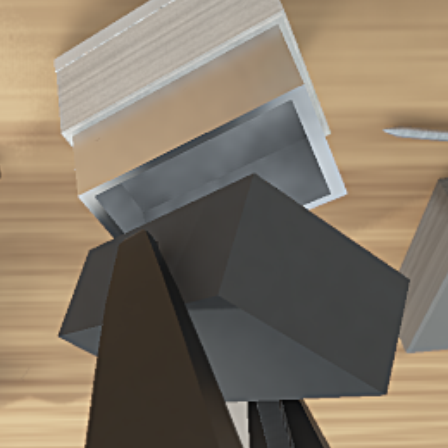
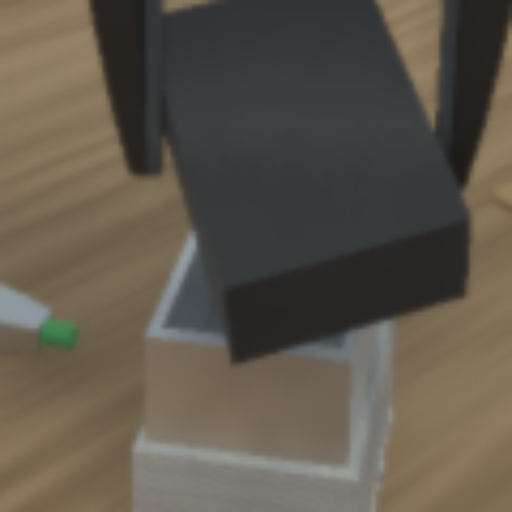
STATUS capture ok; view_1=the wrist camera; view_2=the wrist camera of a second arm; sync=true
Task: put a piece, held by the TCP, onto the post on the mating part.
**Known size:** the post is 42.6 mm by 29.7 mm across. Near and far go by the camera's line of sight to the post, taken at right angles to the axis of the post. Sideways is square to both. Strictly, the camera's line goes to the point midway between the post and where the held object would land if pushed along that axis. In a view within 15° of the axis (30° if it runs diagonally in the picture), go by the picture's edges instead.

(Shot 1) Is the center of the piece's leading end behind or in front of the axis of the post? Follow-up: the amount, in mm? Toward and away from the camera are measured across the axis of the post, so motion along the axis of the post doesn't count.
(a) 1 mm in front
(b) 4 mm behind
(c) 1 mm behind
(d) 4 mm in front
b
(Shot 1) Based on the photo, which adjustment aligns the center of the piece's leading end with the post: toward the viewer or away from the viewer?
toward
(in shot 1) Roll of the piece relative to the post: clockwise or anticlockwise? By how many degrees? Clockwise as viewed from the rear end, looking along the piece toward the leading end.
anticlockwise, 26 degrees
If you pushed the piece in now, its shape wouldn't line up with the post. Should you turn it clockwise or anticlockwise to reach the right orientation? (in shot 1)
Turn it clockwise.
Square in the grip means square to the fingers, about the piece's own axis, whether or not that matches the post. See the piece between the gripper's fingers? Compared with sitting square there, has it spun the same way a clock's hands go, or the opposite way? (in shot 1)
It has spun the opposite way to a clock's hands, by 20°.
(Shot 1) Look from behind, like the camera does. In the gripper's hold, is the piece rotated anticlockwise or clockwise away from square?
It's rotated anticlockwise by 20 degrees.
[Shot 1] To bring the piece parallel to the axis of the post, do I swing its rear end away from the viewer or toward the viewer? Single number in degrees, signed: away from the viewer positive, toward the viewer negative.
-7
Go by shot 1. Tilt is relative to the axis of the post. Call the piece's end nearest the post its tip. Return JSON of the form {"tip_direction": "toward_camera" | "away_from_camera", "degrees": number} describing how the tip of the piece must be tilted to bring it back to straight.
{"tip_direction": "away_from_camera", "degrees": 7}
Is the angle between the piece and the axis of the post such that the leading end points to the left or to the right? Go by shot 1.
right
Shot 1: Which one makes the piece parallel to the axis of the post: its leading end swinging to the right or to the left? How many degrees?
left, 26 degrees
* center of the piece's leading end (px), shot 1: [228, 261]
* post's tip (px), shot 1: [212, 195]
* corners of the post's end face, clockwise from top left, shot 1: [77, 196], [304, 84], [347, 193], [145, 276]
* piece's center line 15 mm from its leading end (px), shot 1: [207, 334]
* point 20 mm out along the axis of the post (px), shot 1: [233, 275]
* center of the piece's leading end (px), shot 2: [302, 194]
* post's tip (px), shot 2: [275, 266]
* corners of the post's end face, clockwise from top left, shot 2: [211, 187], [388, 206], [352, 361], [145, 336]
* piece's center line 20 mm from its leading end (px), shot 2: [297, 114]
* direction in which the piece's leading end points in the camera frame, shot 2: [0.03, 0.71, 0.70]
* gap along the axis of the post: 14 mm
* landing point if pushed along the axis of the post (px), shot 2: [300, 273]
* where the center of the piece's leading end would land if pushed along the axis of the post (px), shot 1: [215, 209]
